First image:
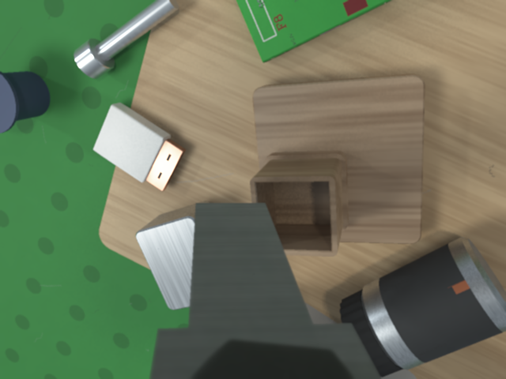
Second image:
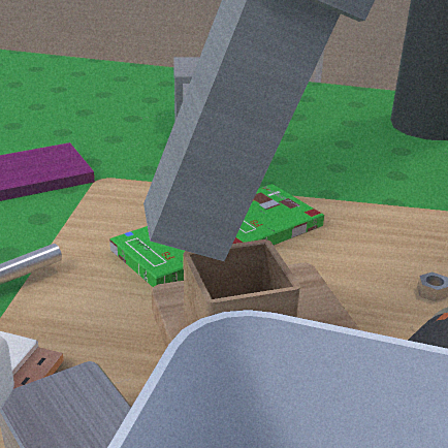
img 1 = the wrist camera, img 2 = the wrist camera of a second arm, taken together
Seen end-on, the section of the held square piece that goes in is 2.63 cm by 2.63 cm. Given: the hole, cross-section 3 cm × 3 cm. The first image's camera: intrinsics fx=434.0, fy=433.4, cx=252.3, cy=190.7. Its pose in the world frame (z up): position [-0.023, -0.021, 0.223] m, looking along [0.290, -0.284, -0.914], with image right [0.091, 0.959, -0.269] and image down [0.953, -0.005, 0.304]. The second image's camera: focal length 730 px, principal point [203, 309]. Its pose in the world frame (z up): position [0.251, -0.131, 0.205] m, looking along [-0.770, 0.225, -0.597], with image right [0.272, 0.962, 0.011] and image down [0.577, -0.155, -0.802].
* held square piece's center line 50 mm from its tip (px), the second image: [240, 95]
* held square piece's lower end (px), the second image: [182, 231]
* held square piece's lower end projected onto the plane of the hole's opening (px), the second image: [183, 278]

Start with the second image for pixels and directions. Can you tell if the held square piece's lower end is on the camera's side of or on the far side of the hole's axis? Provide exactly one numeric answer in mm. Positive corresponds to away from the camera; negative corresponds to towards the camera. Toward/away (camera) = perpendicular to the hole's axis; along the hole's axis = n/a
-6.6

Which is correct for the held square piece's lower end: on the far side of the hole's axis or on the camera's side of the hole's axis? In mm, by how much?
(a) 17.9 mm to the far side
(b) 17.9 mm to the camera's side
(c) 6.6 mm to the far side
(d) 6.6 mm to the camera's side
d

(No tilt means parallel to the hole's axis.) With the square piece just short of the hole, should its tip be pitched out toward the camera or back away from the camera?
Back away from the camera

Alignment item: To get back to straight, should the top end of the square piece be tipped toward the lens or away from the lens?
The top end should be tipped 5° toward the lens.

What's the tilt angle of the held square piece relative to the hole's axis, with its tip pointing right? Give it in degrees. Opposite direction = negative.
-21

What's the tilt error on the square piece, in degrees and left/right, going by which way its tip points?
21° left
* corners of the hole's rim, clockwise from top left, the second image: [189, 253], [265, 242], [293, 285], [212, 298]
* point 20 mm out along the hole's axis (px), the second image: [242, 221]
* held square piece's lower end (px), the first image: [229, 234]
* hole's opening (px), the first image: [293, 217]
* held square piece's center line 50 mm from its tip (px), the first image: [239, 306]
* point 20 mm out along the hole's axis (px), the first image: [283, 236]
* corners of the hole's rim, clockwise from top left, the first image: [255, 182], [328, 181], [331, 251], [261, 249]

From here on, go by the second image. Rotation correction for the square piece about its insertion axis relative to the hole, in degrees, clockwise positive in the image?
-8

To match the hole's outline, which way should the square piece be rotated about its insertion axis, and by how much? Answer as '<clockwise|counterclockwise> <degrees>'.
counterclockwise 8
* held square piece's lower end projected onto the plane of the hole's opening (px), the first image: [244, 217]
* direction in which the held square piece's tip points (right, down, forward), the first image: [-0.10, -0.31, 0.95]
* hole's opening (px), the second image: [240, 269]
